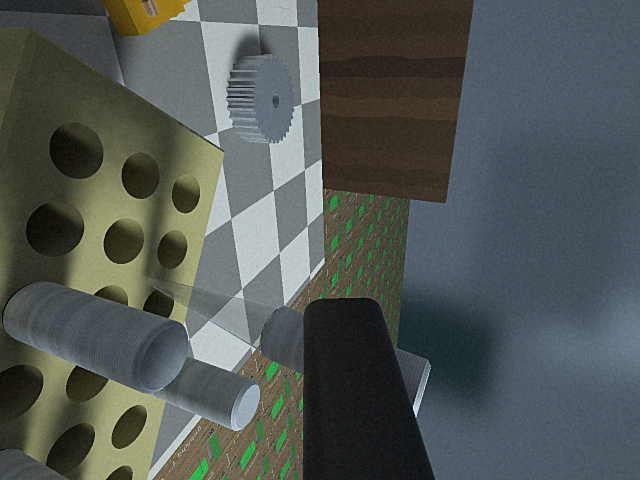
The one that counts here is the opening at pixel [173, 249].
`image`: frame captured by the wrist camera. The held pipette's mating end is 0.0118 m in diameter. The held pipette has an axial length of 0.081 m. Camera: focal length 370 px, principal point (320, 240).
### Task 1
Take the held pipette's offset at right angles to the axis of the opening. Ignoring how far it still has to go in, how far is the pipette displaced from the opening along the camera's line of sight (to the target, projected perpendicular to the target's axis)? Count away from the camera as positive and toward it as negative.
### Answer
-7.3 mm
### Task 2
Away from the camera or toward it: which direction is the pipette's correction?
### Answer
Away from the camera.
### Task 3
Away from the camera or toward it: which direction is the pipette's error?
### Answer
Toward the camera.
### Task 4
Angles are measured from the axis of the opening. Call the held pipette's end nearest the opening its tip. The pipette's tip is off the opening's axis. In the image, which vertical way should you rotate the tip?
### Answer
Down
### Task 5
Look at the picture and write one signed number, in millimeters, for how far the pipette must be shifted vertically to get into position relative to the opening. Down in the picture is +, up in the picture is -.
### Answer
-10.6 mm
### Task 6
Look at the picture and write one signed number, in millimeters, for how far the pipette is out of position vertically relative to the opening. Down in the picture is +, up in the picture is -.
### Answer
+10.6 mm
